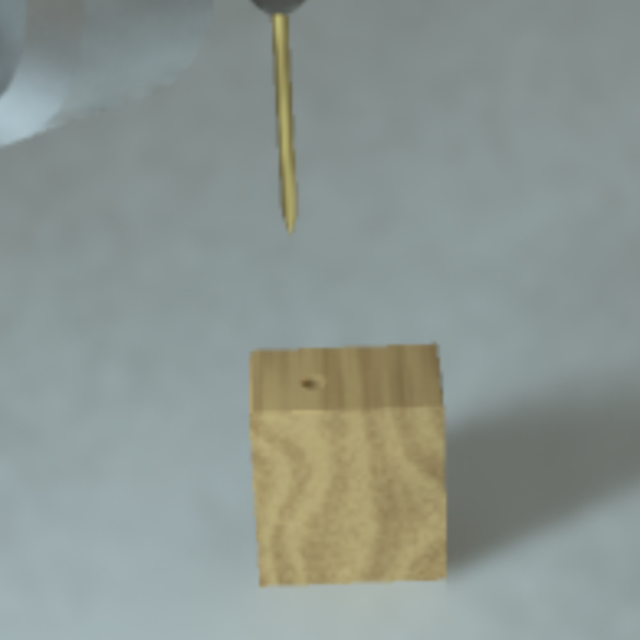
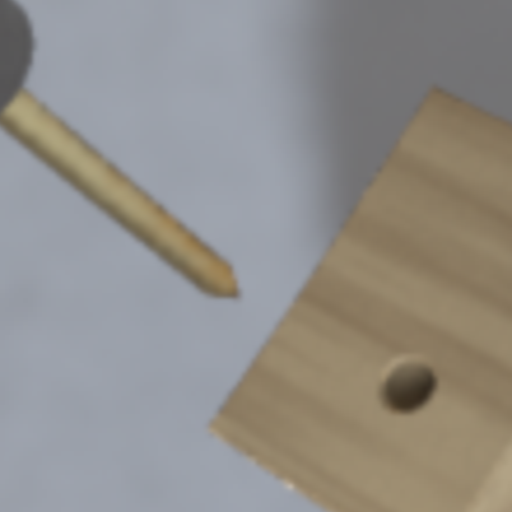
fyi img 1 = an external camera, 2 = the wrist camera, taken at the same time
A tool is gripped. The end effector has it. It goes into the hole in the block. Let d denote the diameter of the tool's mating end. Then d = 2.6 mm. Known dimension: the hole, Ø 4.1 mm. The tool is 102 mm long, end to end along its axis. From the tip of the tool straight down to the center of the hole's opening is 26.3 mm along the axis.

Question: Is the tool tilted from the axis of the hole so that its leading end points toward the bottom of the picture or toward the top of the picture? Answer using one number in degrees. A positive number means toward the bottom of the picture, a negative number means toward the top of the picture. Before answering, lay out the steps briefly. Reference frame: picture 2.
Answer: Leading end at x=237, y=296
30 mm back along its center line: x=44, y=134
If it were straight, that would be at x=44, y=134
The difference has a component of 0.0 px toward the top of the picture
At about 14.86 px/mm, that's 0.0 / 14.86 = 0.0 mm
Its tail end leans asin(0.0 / 30) = 0° that way
Answer: 0
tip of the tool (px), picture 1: x=290, y=234
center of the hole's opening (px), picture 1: x=314, y=381
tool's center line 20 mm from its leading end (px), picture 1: x=284, y=120
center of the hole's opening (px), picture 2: x=407, y=384
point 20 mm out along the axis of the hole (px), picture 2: x=318, y=305
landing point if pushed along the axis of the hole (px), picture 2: x=363, y=400
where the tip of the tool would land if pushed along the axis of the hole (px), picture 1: x=298, y=375

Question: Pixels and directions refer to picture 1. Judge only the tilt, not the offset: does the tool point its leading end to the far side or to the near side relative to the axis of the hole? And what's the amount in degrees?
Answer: 0°

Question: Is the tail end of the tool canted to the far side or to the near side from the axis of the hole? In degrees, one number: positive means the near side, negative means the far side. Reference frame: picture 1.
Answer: 0
